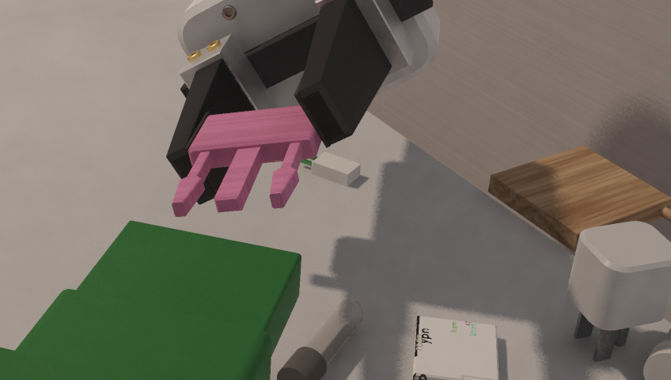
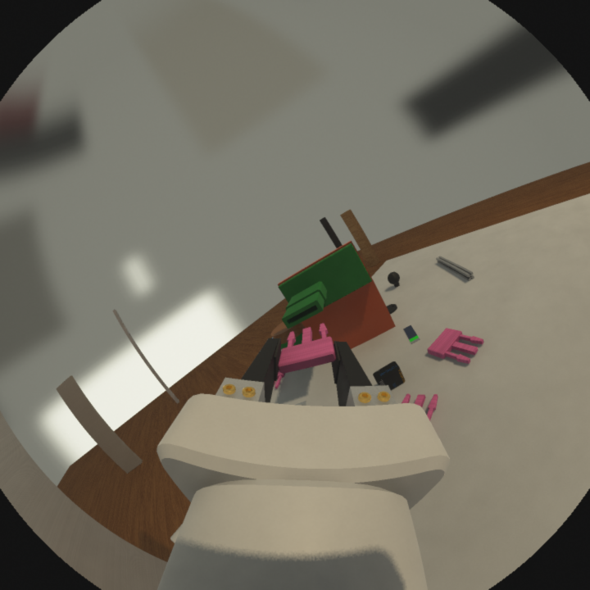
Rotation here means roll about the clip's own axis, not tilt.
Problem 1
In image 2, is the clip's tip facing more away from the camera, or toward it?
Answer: away
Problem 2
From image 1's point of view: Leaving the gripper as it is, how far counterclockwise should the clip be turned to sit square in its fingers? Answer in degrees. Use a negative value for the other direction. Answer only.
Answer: 20
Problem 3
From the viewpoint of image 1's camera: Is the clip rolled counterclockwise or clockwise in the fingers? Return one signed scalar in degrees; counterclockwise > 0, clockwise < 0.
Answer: -20
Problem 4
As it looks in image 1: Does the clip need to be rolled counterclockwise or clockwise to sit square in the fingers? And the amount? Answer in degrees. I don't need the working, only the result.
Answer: 20 deg counterclockwise
